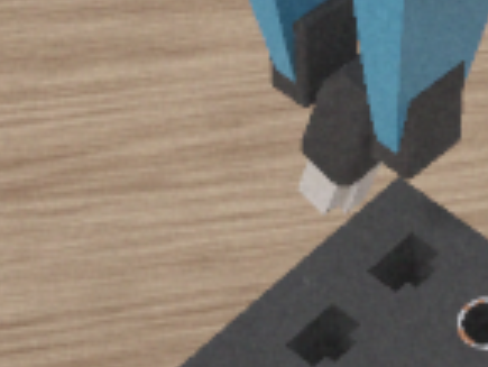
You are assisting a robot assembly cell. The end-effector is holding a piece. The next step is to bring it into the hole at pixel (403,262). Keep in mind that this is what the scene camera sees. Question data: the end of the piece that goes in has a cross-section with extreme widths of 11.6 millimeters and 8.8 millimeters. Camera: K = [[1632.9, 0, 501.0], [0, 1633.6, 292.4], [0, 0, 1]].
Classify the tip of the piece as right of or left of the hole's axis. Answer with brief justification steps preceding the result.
Bottom at (333, 184), hole at (403, 262)
Gap along the axis ≈ 27.5 mm
Pushed straight in, it lands at (344, 274)
Its miss has a component of 59.9 px left
Scale that way ≈ 5.29 px/mm
Offset = 59.9 / 5.29 = 11.3 mm
Answer: Left

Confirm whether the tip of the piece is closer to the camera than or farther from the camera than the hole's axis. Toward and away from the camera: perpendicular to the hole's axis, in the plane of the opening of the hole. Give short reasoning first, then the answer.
Bottom at (333, 184), hole at (403, 262)
Gap along the axis ≈ 27.5 mm
Pushed straight in, it lands at (344, 274)
Its miss has a component of 7.1 px closer to the camera
Scale that way ≈ 4.3 px/mm
Offset = 7.1 / 4.3 = 1.7 mm
Answer: Closer

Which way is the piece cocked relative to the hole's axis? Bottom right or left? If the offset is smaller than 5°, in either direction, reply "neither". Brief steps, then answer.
Bottom at (333, 184)
20 mm back along its center line: (356, 128)
If it were straight, that would be at (324, 109)
The difference has a component of 30.6 px right
At about 6.09 px/mm, that's 30.6 / 6.09 = 5.0 mm
Its top leans asin(5.0 / 20) = 14° that way, so its bottom points left
Answer: Left

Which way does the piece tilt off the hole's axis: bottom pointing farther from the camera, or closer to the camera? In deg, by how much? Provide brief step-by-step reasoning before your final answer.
Bottom at (333, 184)
20 mm back along its center line: (356, 128)
If it were straight, that would be at (324, 109)
The difference has a component of 17.8 px closer to the camera
At about 4.63 px/mm, that's 17.8 / 4.63 = 3.8 mm
Its top leans asin(3.8 / 20) = 11° that way, so its bottom points farther from the camera
Answer: 11° farther

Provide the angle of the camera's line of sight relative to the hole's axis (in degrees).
36

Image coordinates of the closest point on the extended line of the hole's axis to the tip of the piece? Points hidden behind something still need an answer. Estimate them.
(397, 171)
